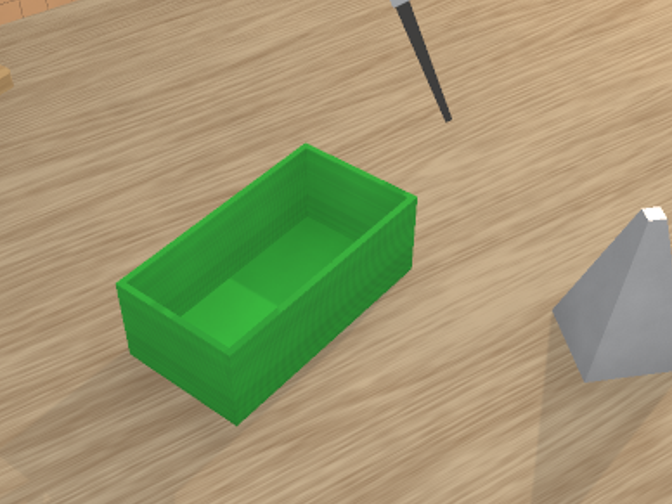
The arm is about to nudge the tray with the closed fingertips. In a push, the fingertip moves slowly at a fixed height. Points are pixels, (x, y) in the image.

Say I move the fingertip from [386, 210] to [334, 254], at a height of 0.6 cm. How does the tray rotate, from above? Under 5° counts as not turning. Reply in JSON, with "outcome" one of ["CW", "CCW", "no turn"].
{"outcome": "no turn"}
